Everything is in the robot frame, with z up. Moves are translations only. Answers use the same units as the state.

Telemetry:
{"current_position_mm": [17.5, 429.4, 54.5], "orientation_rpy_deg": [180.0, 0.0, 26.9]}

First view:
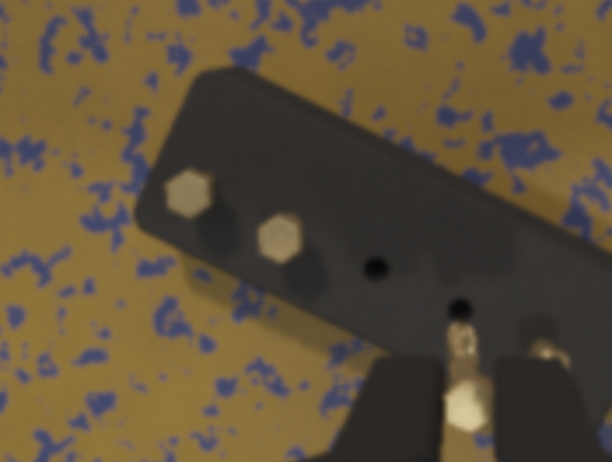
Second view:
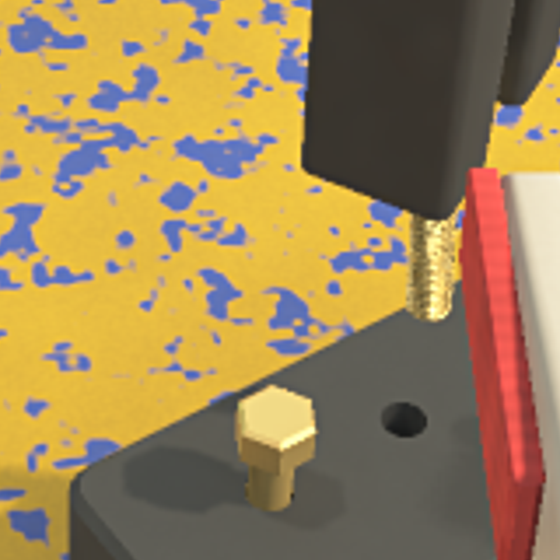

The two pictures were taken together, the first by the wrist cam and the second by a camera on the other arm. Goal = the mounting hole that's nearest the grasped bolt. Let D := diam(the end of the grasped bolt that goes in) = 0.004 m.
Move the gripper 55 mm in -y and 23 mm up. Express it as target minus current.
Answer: [0.0, -55.0, 23.0]
